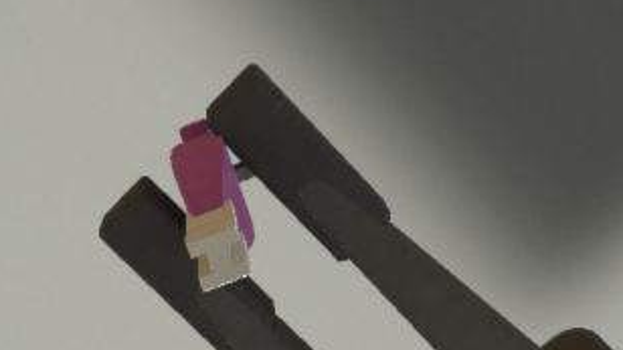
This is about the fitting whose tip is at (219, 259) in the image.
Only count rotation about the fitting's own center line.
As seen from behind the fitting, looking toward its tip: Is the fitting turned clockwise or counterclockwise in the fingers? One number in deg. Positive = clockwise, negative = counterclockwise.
-24.1
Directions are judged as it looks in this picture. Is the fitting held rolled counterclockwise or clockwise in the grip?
Clockwise
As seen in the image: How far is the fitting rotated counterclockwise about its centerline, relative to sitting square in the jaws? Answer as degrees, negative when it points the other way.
-24.1
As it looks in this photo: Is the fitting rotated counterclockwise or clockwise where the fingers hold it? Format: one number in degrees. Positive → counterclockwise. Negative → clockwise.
-24.1
